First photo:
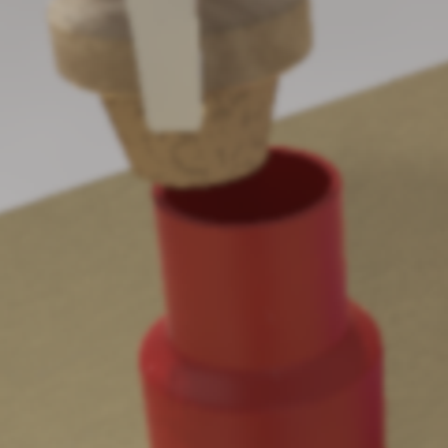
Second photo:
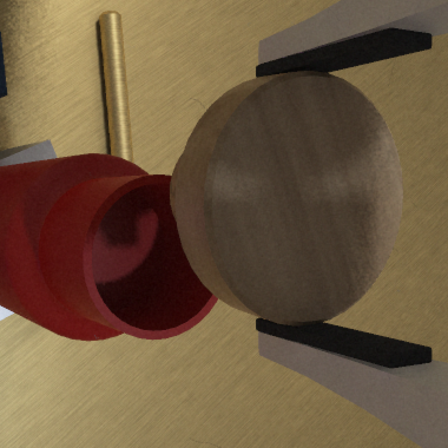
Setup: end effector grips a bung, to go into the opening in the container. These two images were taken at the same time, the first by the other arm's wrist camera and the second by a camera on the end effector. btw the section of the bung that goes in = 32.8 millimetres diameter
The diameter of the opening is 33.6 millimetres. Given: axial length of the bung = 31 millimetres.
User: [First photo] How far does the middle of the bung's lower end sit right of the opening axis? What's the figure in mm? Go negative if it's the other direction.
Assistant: -8.7
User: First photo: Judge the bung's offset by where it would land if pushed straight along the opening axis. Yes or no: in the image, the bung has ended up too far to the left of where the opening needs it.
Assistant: Yes
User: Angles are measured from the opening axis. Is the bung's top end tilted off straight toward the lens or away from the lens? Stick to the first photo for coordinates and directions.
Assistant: Away from the lens, 3 degrees.
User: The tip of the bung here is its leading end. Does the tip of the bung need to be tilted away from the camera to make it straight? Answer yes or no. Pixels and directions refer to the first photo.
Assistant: yes
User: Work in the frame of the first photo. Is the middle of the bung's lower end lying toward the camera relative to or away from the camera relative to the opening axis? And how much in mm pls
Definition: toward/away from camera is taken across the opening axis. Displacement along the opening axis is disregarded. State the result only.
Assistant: 14.3 mm toward
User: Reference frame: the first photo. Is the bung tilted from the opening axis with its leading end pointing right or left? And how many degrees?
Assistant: 1 degree right
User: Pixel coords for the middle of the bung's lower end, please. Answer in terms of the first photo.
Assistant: (198, 159)
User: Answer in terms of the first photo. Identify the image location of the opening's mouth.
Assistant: (247, 184)
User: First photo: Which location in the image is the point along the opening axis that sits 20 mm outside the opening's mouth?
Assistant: (239, 89)
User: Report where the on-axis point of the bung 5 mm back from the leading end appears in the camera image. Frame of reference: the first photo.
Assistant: (195, 133)
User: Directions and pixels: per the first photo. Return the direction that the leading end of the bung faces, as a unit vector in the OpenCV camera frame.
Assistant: [0.05, 0.88, 0.48]
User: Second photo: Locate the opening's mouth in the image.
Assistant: (160, 256)
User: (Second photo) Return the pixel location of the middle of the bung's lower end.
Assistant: (219, 191)
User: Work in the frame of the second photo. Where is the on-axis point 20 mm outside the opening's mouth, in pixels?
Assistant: (205, 264)
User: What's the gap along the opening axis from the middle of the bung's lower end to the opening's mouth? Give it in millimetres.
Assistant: 12.9 mm
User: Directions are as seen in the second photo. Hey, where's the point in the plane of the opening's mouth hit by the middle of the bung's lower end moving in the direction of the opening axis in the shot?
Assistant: (190, 191)
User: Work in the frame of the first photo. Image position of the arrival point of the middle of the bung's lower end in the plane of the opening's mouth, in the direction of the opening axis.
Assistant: (205, 221)
